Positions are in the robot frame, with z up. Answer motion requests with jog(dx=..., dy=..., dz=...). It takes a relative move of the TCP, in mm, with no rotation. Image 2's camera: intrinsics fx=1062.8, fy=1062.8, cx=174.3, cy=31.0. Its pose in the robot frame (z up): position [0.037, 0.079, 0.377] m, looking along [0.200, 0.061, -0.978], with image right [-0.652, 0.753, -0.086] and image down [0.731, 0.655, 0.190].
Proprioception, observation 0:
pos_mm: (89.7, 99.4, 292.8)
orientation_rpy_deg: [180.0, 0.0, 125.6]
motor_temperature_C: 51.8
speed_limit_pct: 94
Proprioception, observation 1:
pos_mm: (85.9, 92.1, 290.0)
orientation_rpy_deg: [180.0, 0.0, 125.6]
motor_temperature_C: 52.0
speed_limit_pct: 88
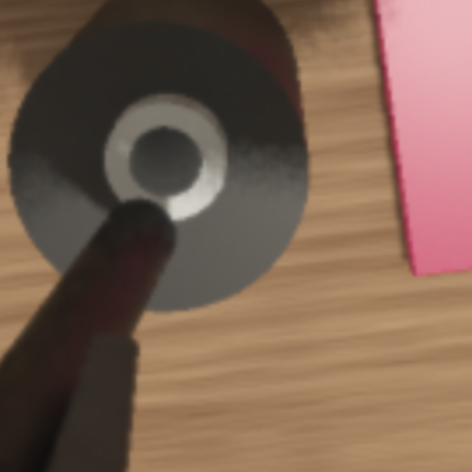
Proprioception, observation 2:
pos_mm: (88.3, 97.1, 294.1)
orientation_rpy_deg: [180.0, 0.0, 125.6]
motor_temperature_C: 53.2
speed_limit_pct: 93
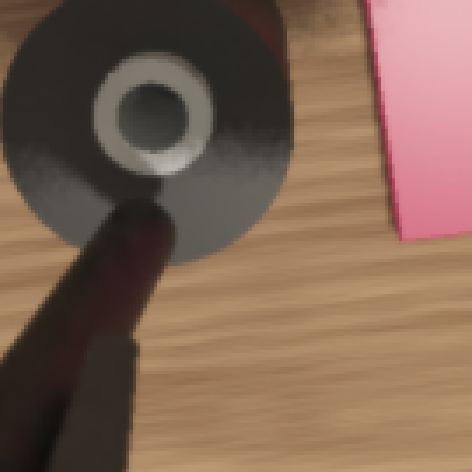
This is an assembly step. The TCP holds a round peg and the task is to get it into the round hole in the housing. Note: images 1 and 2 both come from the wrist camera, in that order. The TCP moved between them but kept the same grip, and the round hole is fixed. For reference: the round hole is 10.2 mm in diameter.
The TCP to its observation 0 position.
jog(dx=1.4, dy=2.3, dz=-1.3)
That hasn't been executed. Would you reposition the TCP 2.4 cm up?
jog(dx=0.0, dy=0.0, dz=24.0)
